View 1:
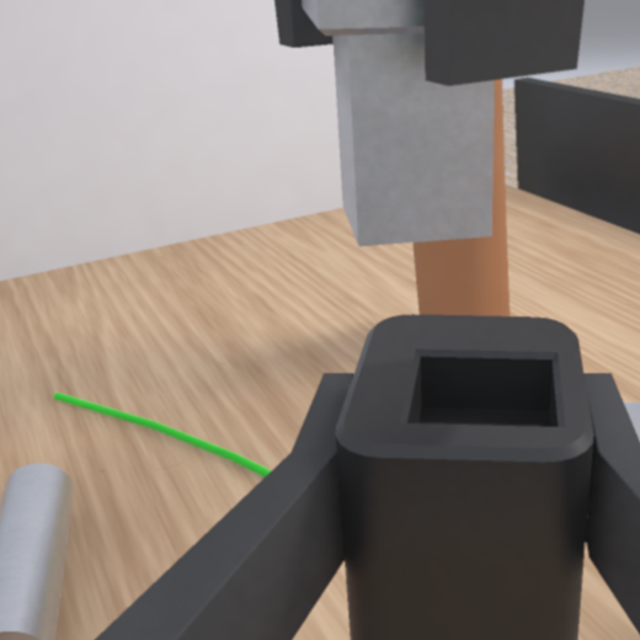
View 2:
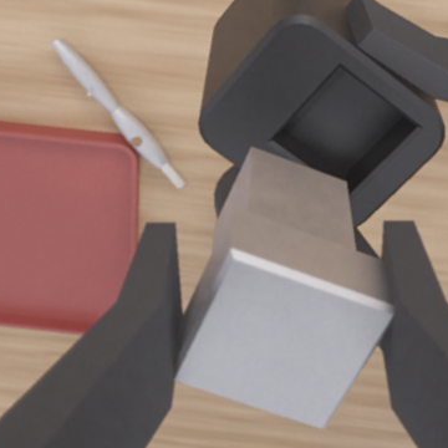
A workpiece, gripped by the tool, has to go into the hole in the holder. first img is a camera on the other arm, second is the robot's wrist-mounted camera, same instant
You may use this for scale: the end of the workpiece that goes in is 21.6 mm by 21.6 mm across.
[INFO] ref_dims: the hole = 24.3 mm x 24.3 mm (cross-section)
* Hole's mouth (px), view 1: (484, 385)
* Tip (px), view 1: (413, 220)
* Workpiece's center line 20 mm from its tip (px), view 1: (410, 100)
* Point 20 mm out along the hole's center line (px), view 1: (485, 276)
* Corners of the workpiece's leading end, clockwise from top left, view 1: (342, 206), (461, 197), (491, 236), (358, 246)
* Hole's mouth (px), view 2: (344, 135)
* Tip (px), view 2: (278, 204)
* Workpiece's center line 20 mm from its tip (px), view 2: (279, 258)
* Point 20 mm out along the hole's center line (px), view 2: (351, 177)
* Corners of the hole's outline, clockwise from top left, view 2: (340, 68), (418, 128), (349, 197), (272, 142)
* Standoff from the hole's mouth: 26.0 mm
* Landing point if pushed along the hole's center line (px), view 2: (278, 148)
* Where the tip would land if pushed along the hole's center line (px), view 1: (417, 356)

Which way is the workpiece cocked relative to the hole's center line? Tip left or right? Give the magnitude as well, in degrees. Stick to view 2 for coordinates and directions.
0°

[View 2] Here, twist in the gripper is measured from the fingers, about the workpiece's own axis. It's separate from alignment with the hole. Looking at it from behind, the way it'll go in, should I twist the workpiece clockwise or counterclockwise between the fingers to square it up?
counterclockwise

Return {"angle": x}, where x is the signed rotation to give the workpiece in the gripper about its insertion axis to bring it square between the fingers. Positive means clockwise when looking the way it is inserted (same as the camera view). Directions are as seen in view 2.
{"angle": -24}

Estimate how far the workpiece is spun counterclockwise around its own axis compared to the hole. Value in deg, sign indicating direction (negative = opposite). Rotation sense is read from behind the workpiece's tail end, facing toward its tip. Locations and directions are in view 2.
16

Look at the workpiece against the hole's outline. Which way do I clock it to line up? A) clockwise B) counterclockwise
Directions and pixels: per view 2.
A

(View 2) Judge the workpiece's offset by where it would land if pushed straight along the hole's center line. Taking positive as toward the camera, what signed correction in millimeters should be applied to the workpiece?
+1.9 mm

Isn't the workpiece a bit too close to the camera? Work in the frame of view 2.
No
